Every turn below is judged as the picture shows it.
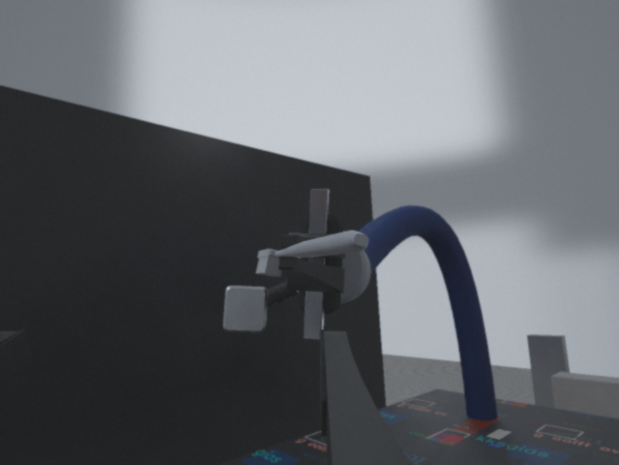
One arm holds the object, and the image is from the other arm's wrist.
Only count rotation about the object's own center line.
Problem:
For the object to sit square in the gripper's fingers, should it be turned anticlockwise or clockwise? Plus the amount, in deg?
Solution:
9° anticlockwise
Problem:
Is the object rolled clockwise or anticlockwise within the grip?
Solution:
clockwise
